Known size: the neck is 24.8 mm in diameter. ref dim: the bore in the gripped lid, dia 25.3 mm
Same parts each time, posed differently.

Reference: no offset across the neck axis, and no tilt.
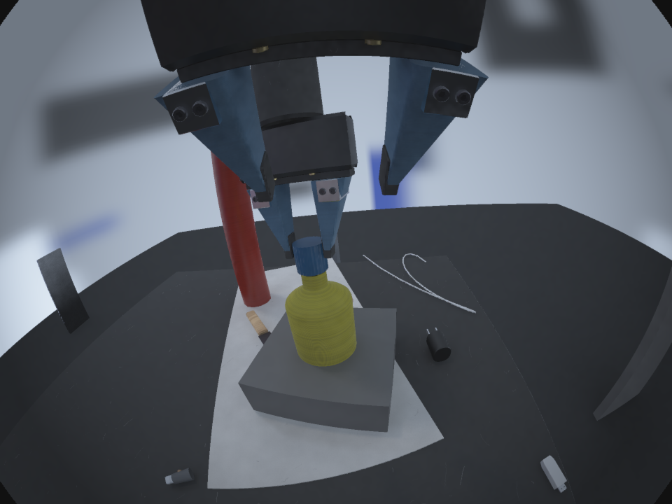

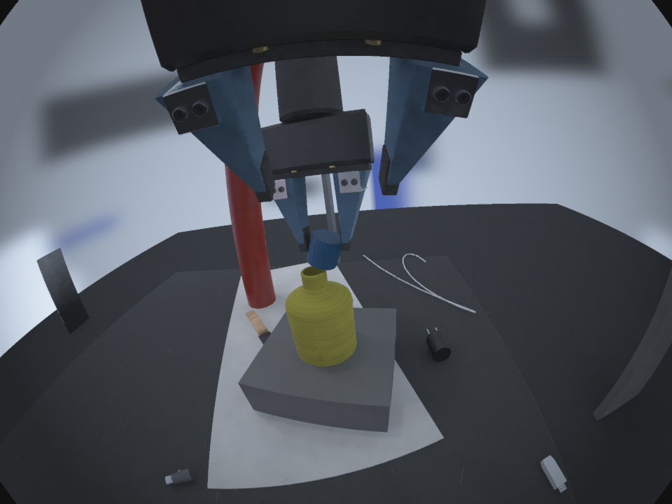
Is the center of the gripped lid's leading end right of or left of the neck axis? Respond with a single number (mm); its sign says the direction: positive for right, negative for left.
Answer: 9.4

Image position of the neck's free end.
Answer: (313, 270)

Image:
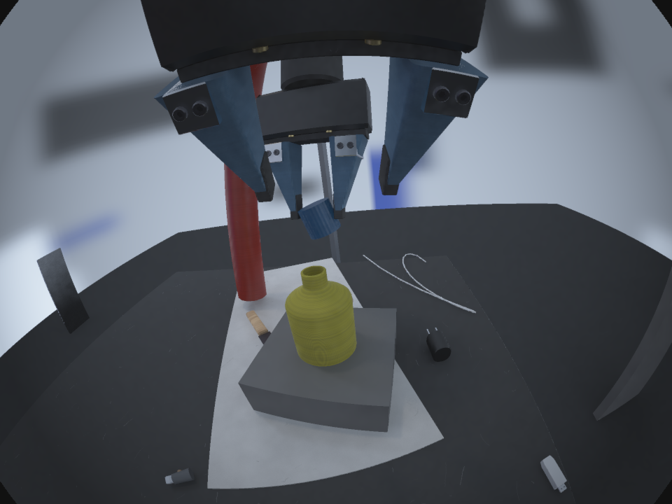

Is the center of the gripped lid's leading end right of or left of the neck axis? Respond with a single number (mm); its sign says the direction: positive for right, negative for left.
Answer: 17.3

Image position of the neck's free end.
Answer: (313, 270)

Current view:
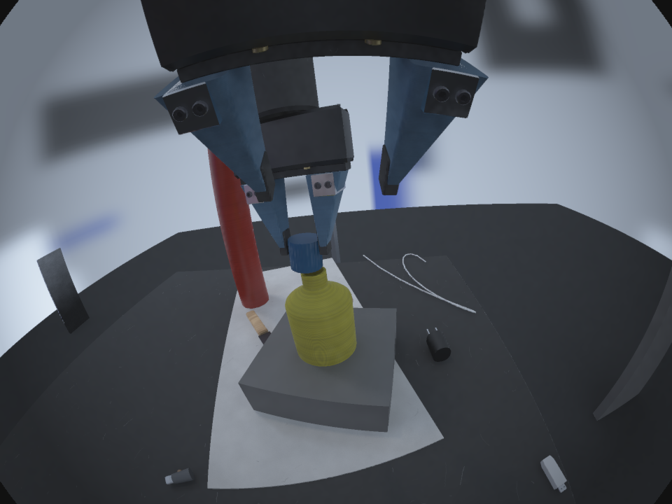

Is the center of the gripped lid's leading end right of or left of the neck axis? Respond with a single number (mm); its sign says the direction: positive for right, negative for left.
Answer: -5.1

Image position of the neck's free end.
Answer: (313, 270)

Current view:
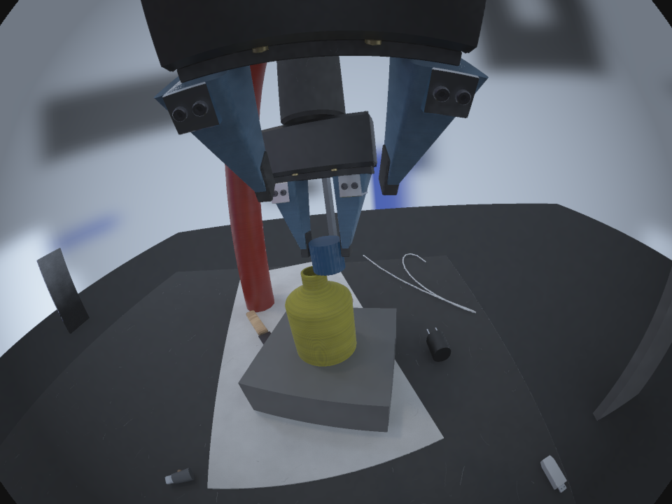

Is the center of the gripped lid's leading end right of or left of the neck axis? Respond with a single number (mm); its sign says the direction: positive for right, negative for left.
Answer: 15.5

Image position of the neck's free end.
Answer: (313, 270)

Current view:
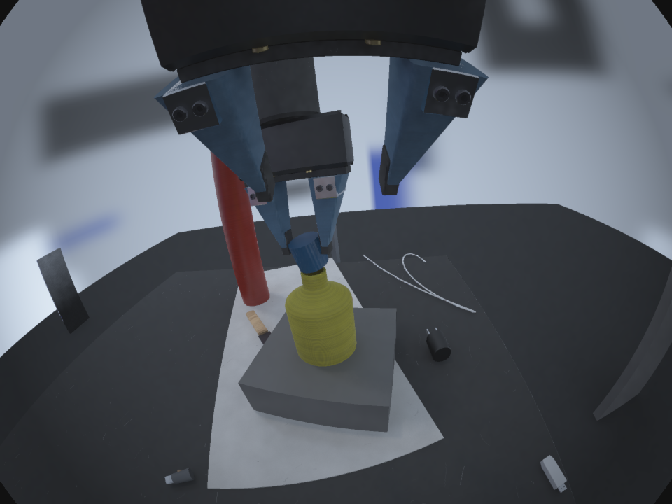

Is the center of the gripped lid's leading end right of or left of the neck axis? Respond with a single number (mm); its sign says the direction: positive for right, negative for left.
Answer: 2.1

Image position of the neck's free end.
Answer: (313, 270)

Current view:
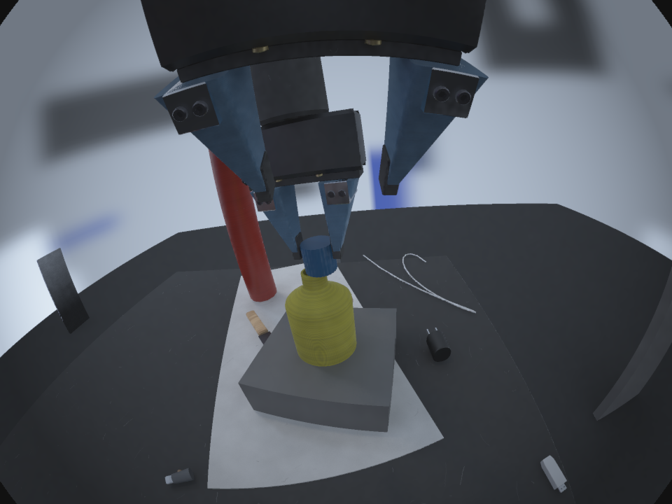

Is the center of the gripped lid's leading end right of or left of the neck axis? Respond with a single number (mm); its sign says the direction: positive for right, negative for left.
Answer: 8.2

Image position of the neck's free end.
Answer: (313, 270)

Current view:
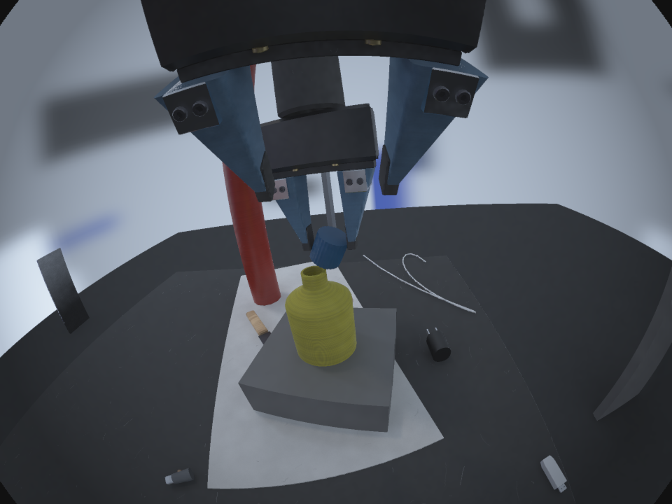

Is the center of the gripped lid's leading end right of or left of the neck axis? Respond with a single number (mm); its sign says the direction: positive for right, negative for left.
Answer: 13.0

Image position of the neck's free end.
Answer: (313, 270)
